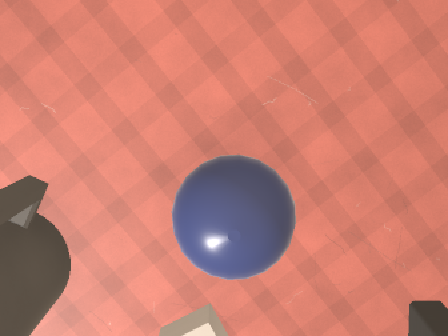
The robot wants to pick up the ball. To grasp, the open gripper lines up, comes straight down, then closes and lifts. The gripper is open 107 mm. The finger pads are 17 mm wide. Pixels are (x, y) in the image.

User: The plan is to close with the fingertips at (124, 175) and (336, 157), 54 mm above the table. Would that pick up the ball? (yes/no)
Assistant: no
